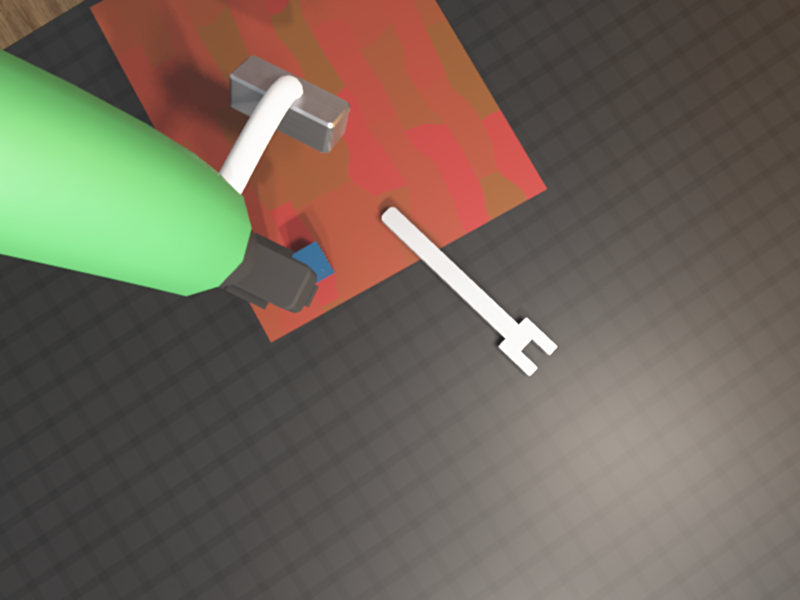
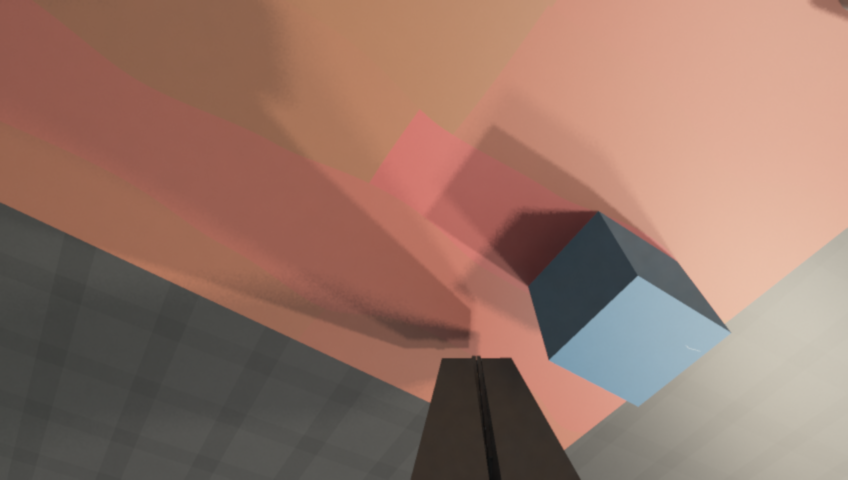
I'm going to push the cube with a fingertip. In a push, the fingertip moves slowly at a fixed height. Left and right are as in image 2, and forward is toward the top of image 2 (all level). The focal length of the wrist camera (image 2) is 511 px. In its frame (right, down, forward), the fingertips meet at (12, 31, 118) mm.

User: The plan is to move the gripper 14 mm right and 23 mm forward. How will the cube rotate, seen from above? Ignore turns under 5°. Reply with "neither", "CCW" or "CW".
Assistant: CW

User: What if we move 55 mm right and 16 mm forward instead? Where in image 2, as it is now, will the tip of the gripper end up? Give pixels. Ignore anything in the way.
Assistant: (734, 320)
